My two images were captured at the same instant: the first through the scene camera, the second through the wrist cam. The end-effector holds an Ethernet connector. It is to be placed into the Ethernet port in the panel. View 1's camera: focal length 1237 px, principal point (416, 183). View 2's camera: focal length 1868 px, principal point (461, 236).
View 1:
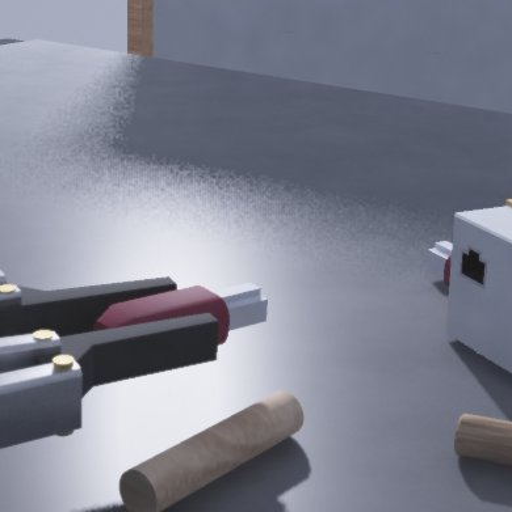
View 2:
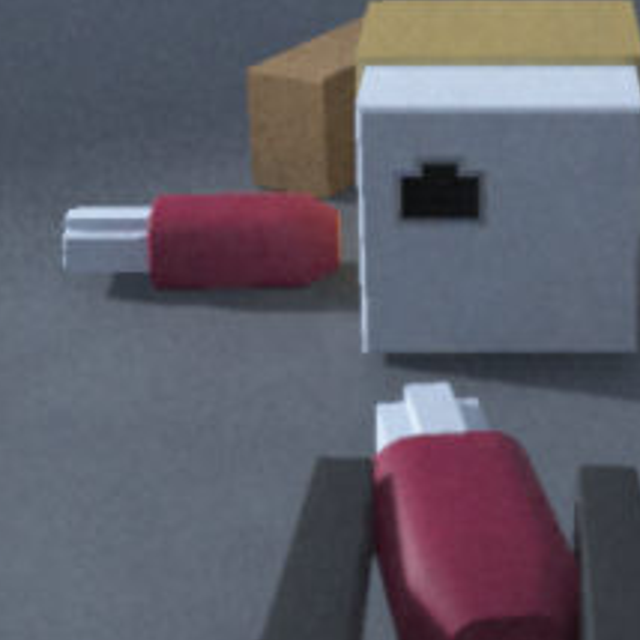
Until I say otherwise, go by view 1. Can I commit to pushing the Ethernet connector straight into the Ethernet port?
Not yet. Swing the Ethernet connector's back end 4 degrees up in the image and 11 degrees farther from the camera, pivoting on its leading end. Move the Ethernet connector 0.8 mm farther from the camera. Then push it straight in.
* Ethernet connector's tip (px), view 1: (255, 303)
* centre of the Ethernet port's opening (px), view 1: (473, 268)
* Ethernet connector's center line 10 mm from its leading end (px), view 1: (225, 310)
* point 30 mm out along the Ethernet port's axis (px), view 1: (391, 281)
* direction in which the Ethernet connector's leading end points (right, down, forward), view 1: [0.71, -0.14, 0.69]
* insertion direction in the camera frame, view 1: [0.84, -0.09, 0.54]
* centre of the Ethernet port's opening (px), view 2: (440, 198)
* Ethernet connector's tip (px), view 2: (425, 425)
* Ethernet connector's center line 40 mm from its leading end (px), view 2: (491, 612)
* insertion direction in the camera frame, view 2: [0.02, -0.38, 0.93]
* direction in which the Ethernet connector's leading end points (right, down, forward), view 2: [-0.18, -0.36, 0.92]
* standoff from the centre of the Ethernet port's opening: 75.6 mm
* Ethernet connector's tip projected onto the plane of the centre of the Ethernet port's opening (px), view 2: (445, 195)
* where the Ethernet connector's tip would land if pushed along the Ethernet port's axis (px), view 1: (474, 267)

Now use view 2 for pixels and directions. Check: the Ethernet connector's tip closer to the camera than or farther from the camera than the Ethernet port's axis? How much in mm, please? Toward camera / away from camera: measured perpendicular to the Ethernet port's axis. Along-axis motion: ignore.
closer, 0.5 mm

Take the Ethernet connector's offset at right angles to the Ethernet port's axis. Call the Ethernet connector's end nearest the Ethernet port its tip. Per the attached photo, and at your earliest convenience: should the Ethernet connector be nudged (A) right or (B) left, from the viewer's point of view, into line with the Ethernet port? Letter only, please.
B
